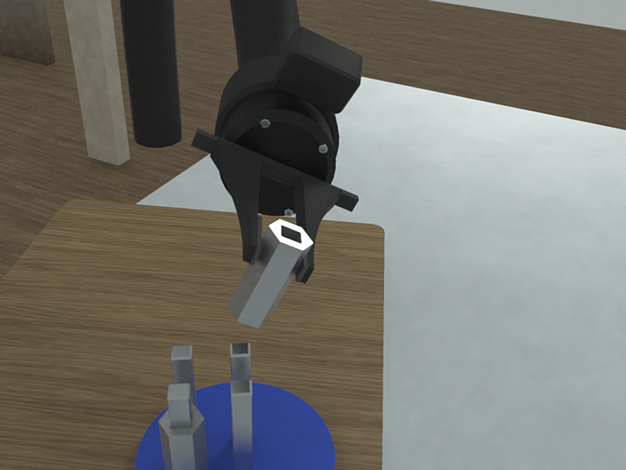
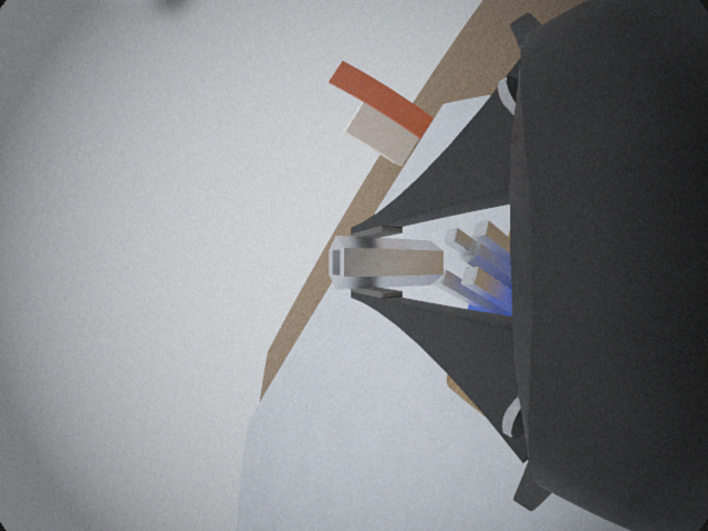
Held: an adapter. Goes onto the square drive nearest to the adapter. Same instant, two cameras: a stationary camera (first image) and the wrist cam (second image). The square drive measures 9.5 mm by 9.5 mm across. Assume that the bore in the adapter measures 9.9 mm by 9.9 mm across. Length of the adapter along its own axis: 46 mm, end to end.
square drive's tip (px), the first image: (240, 348)
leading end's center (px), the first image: (247, 312)
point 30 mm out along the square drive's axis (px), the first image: (238, 299)
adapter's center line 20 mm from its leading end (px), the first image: (265, 280)
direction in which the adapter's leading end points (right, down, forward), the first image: [-0.44, 0.78, 0.45]
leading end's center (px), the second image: (431, 262)
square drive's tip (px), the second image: (468, 274)
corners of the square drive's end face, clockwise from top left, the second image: (464, 268), (475, 267), (472, 281), (461, 282)
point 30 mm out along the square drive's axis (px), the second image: (425, 248)
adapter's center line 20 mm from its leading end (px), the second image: (394, 262)
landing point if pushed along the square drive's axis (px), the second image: (463, 282)
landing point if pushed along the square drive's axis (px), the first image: (248, 350)

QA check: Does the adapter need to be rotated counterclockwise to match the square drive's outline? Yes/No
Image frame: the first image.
Yes

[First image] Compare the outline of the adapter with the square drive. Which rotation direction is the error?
Clockwise

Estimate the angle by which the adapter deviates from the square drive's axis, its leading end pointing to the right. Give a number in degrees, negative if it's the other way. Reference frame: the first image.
-24

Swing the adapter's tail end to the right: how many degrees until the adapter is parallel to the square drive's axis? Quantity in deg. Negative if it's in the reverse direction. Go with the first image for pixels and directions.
-24

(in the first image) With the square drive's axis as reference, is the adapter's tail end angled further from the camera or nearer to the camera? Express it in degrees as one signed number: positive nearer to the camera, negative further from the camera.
0

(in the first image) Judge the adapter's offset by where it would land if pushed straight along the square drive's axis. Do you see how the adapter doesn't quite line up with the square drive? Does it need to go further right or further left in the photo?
It needs to go further left.

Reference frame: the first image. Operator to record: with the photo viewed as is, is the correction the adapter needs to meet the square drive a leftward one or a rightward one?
Leftward

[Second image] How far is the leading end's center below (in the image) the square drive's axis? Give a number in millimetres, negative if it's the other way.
4.4
